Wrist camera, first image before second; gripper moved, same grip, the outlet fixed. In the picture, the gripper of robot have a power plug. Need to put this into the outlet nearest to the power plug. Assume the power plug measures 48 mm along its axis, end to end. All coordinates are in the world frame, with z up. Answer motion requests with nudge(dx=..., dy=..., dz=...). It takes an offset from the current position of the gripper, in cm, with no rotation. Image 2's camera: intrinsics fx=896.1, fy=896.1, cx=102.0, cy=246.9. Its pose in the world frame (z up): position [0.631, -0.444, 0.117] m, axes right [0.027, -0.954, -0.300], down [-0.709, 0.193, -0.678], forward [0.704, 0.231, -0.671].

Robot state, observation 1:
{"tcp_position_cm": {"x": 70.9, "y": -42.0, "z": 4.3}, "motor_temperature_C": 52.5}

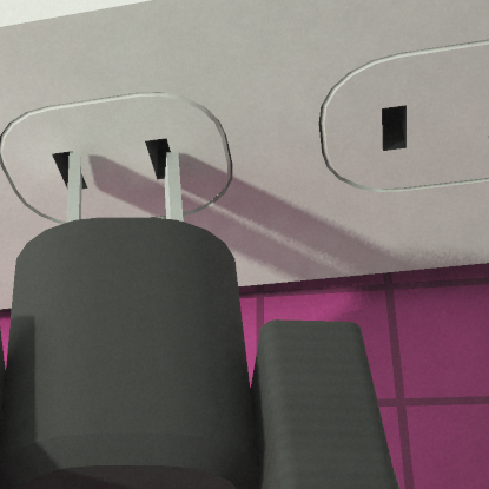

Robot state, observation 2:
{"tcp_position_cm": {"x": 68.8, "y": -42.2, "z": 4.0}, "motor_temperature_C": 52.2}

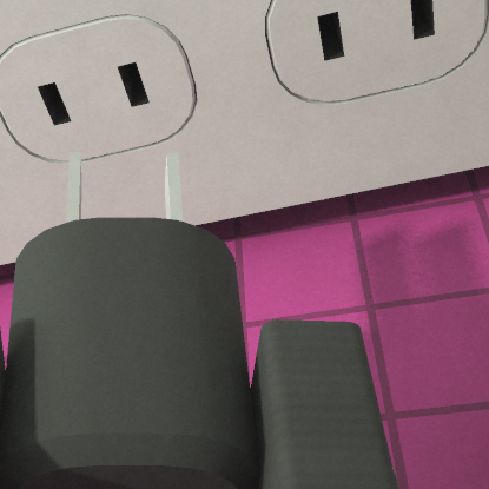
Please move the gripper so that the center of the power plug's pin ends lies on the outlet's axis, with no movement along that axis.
nudge(dx=0.0, dy=0.6, dz=-0.2)

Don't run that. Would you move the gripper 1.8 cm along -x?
nudge(dx=-1.8, dy=0.0, dz=0.0)
